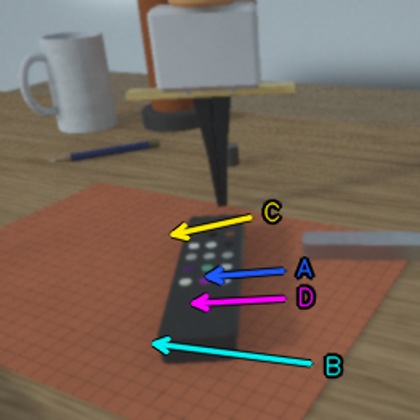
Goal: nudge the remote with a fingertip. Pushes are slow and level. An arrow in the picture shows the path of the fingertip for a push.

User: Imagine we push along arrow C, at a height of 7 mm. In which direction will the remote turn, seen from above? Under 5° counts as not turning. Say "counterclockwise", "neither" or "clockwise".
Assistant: counterclockwise
